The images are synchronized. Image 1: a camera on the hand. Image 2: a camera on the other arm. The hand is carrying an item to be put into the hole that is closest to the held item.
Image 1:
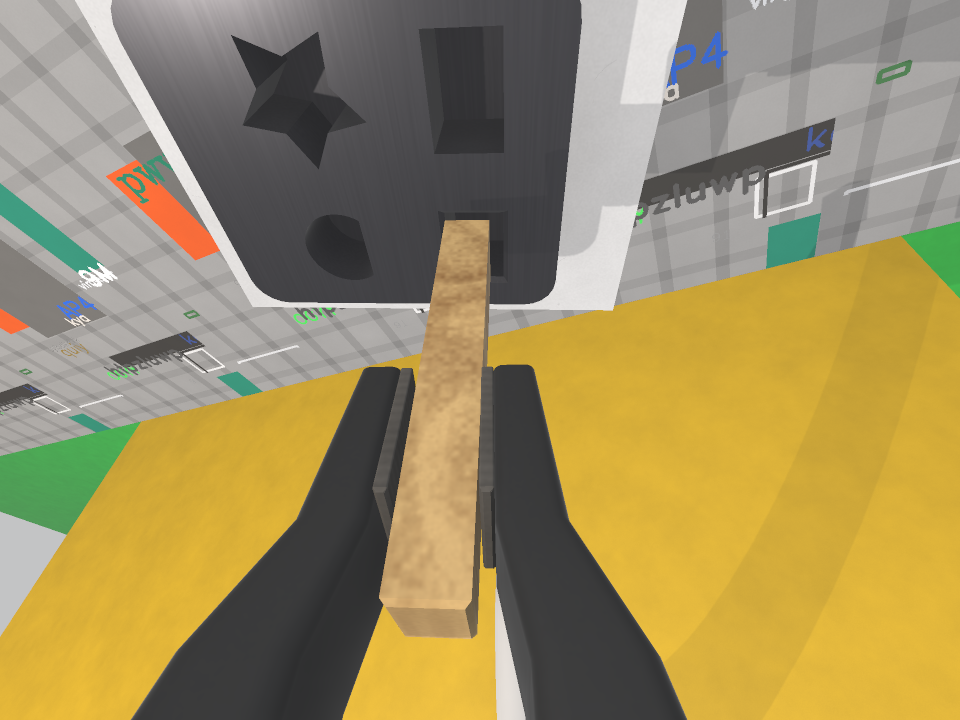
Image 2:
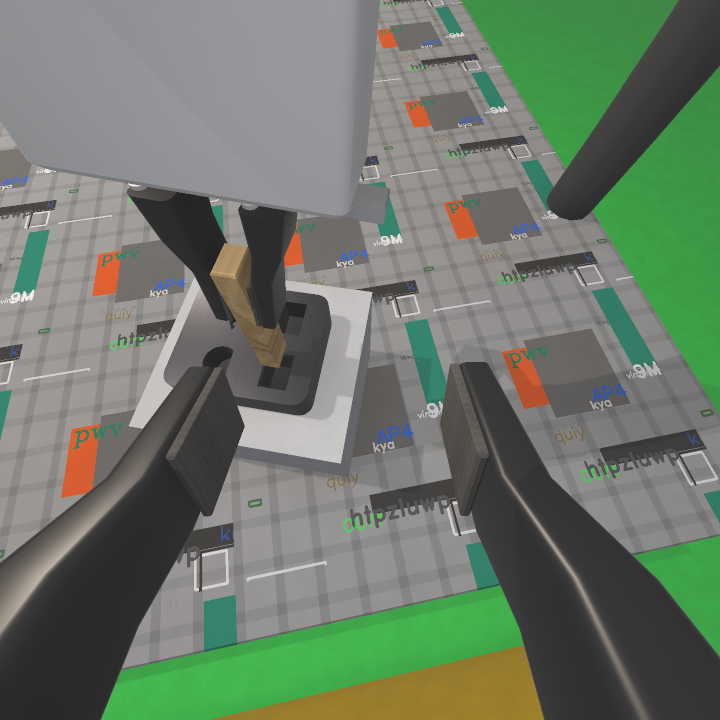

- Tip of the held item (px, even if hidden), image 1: x=469, y=247
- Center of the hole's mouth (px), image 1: x=475, y=249
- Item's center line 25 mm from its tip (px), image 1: x=462, y=312
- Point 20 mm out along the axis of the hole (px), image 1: x=469, y=297
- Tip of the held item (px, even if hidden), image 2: x=274, y=355
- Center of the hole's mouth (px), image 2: x=276, y=370
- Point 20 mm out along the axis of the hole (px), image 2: x=267, y=357
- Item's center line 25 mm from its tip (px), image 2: x=265, y=335
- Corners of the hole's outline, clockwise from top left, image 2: x=268, y=353, x=292, y=357, x=283, y=388, x=259, y=384
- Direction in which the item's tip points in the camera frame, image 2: [-0.02, 0.43, 0.90]
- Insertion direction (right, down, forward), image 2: [0.01, 0.40, 0.92]
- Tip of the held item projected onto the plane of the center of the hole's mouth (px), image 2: x=278, y=360
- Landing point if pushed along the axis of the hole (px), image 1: x=471, y=228
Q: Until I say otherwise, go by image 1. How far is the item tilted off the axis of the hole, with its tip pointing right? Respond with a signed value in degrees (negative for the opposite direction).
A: -1
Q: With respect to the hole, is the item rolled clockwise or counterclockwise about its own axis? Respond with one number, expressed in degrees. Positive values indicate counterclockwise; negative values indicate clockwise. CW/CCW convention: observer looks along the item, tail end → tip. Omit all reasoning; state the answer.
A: -1
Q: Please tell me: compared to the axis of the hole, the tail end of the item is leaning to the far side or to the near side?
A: Near side
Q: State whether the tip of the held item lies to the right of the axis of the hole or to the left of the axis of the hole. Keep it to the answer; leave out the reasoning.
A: Left
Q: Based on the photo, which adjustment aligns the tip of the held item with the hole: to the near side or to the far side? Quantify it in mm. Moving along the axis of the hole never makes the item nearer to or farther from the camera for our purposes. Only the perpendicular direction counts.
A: 6.5 mm to the far side
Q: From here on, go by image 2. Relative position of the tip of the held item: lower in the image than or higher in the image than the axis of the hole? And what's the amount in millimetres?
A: 6.7 mm higher
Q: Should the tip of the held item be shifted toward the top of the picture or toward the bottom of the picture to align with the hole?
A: Down
